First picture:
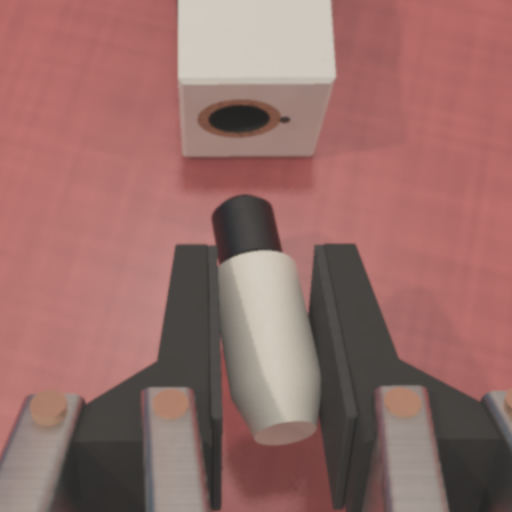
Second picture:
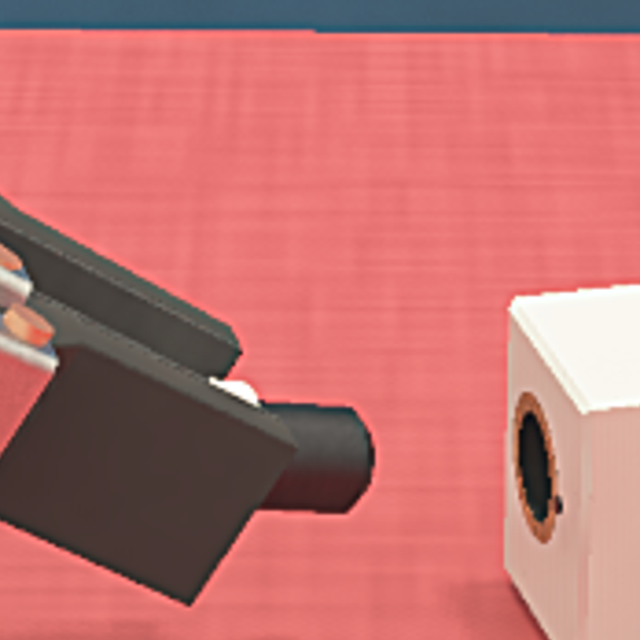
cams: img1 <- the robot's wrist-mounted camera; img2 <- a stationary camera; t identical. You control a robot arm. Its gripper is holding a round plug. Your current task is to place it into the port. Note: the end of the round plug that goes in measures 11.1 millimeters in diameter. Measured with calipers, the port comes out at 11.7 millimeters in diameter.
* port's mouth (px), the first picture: [239, 119]
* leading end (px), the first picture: [240, 207]
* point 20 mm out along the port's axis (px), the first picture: [241, 218]
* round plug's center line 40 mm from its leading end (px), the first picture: [282, 420]
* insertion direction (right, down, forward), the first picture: [-0.01, -0.94, 0.35]
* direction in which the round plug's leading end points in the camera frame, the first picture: [-0.14, -0.82, 0.56]
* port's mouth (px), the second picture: [535, 467]
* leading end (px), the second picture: [358, 461]
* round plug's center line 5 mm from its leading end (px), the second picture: [314, 458]
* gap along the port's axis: 19.0 mm
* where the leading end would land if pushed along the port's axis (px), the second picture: [535, 440]
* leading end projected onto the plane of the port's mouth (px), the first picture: [238, 111]
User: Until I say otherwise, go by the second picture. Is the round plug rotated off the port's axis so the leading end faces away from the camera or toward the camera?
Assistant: away
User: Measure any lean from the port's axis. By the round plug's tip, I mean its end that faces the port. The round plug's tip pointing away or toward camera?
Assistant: away
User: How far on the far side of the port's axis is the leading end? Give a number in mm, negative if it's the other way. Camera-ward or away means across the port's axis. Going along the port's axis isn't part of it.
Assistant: -1.2
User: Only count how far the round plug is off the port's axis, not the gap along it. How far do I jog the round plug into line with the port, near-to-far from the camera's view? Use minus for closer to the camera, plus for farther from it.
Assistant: +1.2 mm
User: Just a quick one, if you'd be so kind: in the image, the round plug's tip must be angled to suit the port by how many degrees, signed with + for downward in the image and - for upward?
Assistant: -9°
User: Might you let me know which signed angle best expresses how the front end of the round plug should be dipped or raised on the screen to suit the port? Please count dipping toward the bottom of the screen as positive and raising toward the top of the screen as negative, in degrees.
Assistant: -9°
